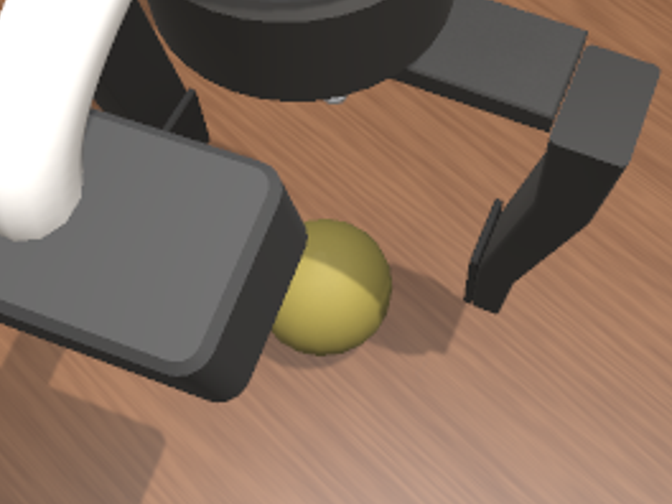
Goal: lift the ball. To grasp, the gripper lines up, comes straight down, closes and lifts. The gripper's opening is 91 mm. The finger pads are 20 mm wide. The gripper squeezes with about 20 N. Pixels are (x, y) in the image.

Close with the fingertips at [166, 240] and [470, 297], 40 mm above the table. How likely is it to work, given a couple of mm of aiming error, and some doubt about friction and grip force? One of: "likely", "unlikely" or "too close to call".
unlikely
